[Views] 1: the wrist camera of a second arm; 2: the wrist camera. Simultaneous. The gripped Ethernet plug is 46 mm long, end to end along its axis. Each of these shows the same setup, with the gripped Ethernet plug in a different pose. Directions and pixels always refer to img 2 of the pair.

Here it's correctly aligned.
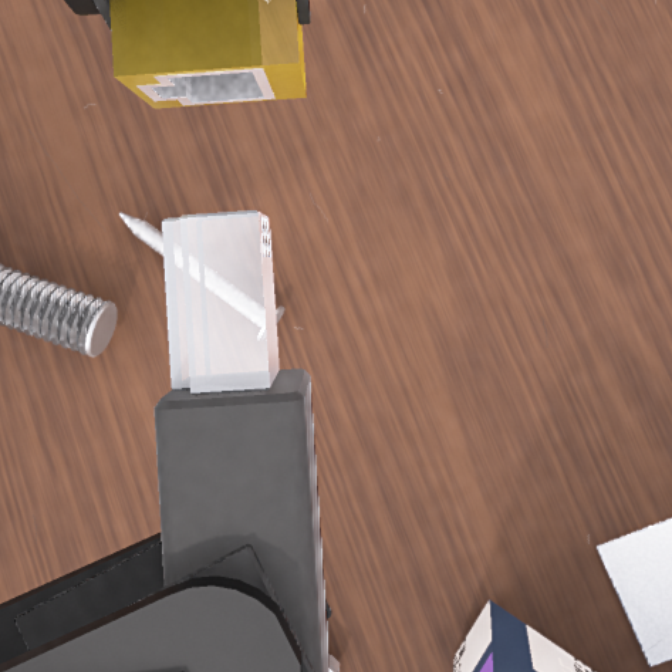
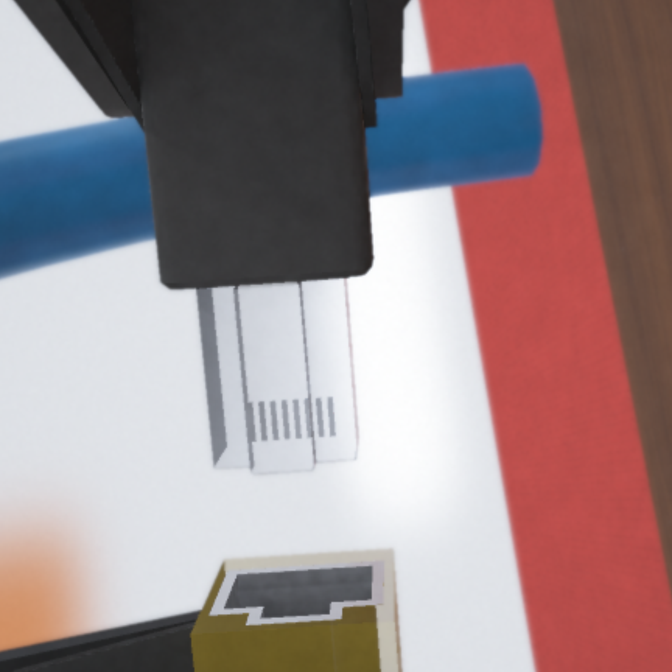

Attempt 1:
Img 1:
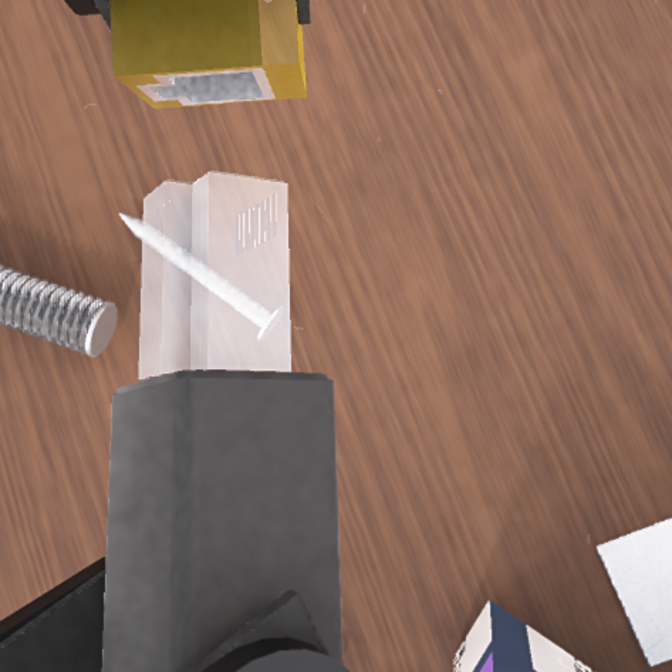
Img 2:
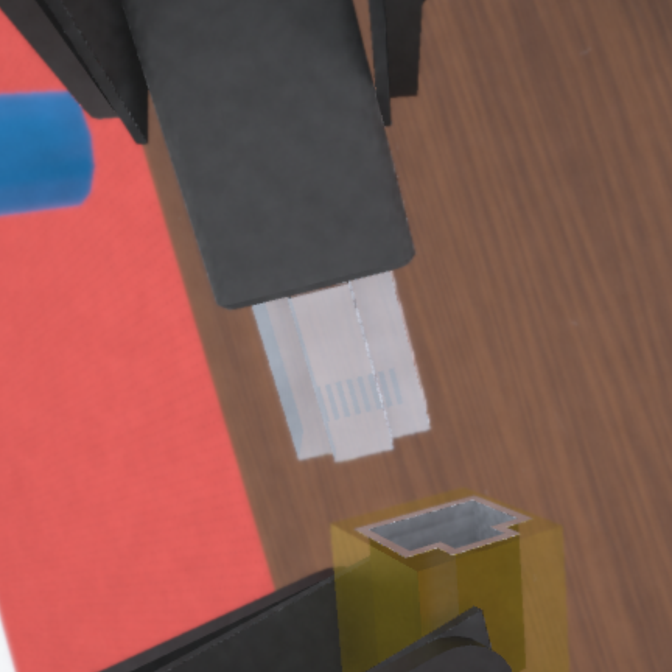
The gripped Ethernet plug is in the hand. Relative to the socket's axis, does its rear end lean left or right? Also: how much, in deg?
left, 10 degrees
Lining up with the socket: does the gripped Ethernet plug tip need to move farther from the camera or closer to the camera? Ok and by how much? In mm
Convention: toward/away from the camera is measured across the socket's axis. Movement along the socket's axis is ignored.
farther, 3.6 mm
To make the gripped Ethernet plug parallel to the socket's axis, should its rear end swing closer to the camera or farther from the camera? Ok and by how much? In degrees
farther, 9 degrees
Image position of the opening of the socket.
[443, 524]
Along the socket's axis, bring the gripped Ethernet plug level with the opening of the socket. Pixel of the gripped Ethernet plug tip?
[373, 543]
